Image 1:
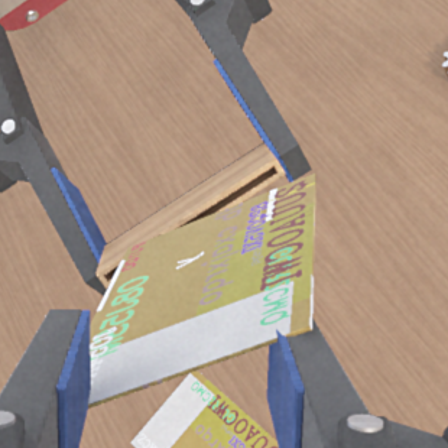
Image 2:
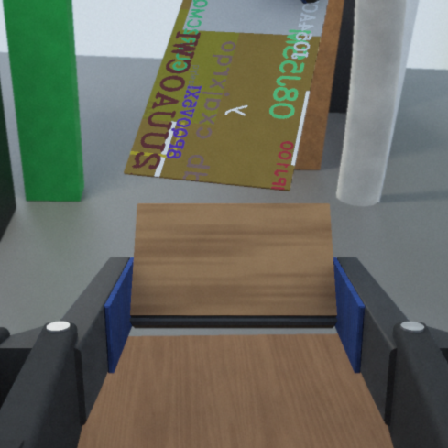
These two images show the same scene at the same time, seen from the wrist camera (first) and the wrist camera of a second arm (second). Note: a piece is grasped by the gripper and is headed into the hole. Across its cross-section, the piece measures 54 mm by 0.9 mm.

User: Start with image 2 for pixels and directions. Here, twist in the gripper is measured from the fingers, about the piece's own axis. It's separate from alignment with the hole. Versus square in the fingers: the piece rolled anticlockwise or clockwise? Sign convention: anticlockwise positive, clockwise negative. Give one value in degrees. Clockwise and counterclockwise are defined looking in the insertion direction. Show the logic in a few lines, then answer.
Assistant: Across its tip, its midline runs from [127, 174] to [285, 190]
Square in the fingers, that would run from [144, 194] to [273, 167]
So it's rolled about 26° anticlockwise
Answer: 26
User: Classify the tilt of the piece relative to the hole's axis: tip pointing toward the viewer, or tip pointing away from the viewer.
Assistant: Toward
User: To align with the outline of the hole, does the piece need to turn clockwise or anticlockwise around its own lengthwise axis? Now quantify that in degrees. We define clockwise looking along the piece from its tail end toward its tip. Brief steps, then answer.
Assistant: Across its tip, its midline runs from [127, 174] to [285, 190]
Matched to the hole, that would run from [125, 167] to [285, 197]
So it's rolled about 8° clockwise
Answer: 8° anticlockwise
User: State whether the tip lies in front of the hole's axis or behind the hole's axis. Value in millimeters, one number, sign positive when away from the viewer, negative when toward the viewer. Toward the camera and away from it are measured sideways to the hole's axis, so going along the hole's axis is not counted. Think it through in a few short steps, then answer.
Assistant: Tip at [204, 182], hole at [233, 206]
Gap along the axis ≈ 8.6 mm
Pushed straight in, it lands at [203, 206]
Its miss has a component of 0.5 px away from the viewer
Scale that way ≈ 1.48 px/mm
Offset = 0.5 / 1.48 = 0.3 mm
Answer: 0.3
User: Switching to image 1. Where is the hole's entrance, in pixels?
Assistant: [189, 224]
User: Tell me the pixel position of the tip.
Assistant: [219, 213]
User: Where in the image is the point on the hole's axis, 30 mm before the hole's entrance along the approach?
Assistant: [191, 249]
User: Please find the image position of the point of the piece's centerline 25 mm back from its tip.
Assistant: [209, 249]
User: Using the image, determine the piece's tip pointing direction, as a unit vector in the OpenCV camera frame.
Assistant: [0.11, -0.41, 0.90]
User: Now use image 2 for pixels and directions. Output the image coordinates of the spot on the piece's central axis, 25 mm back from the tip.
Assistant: [221, 119]
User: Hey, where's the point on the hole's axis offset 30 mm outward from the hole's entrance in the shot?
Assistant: [233, 124]
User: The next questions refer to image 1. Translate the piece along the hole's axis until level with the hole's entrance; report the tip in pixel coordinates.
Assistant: [218, 207]
